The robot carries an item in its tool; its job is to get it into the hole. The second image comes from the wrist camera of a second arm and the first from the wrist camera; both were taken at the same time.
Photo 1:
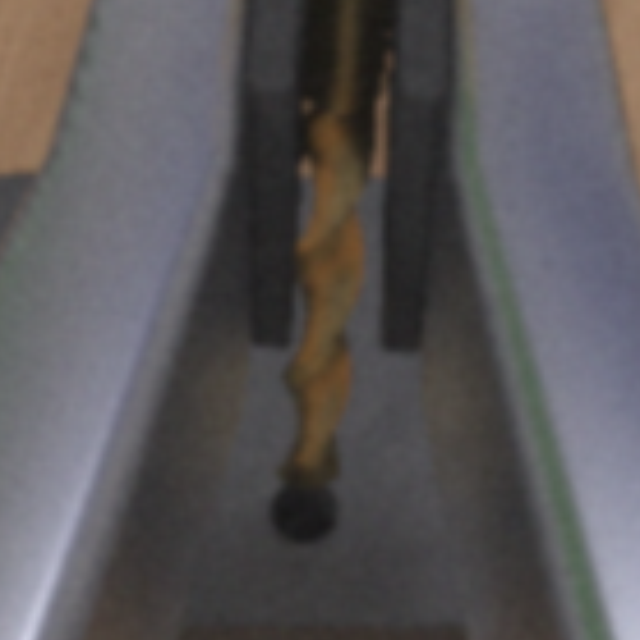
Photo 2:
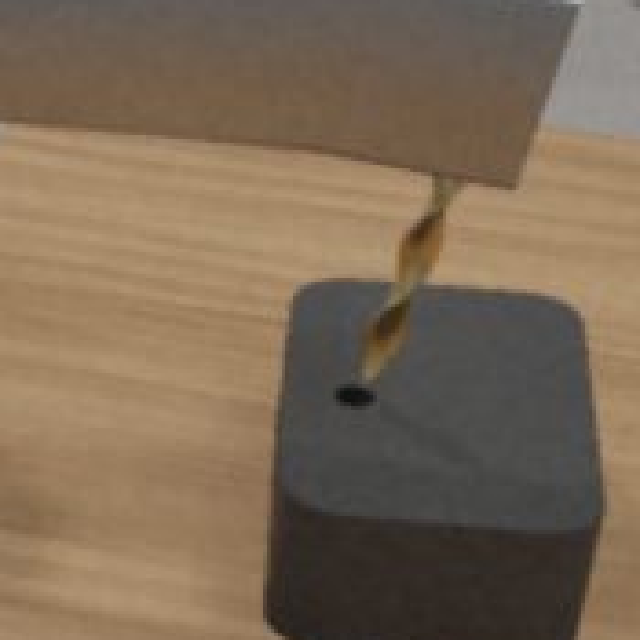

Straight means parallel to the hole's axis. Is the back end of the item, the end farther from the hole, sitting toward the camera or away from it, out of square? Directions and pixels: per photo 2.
Toward the camera
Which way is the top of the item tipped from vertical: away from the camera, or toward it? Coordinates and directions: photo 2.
toward
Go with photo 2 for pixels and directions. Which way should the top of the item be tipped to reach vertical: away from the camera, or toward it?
away
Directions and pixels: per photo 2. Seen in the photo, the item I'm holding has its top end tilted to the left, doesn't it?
No
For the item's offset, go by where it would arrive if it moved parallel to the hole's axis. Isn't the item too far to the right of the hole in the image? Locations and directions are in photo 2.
Yes
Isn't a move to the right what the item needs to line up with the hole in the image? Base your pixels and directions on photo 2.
No
